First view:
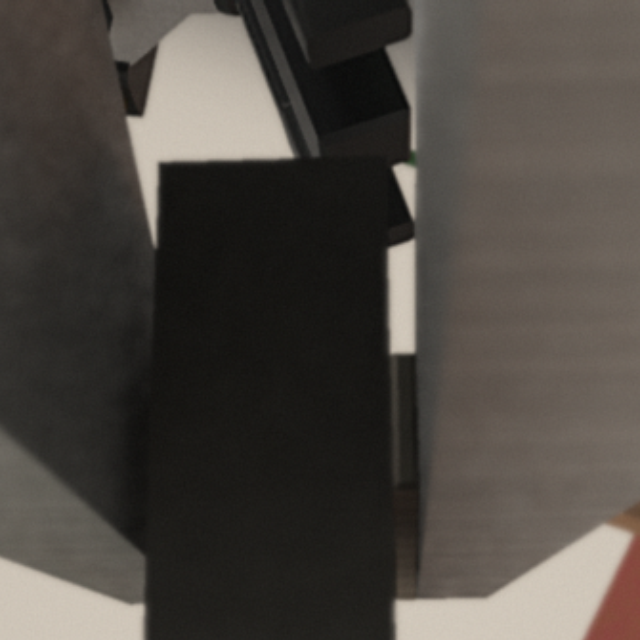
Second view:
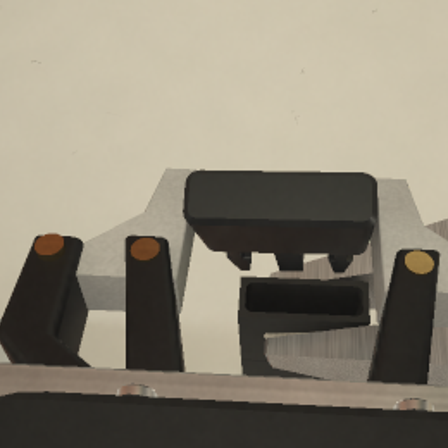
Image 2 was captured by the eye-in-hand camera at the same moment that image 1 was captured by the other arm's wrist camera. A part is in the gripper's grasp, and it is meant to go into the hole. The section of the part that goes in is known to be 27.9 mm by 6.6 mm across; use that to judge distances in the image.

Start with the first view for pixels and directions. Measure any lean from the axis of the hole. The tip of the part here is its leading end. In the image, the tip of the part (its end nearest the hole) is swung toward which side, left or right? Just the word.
right
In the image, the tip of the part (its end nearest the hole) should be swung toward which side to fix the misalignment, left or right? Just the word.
left
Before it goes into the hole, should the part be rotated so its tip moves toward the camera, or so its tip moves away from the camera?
It should be rotated so its tip moves away from the camera.
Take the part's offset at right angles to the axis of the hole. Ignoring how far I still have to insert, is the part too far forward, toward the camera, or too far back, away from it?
It's too far back.
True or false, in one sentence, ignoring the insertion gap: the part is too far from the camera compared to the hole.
True, it is too far from the camera.
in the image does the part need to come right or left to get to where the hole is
left
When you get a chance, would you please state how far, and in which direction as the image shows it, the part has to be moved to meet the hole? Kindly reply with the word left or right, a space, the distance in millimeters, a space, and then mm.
left 4.6 mm
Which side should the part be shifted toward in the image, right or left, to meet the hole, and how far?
Left, 4.6 mm
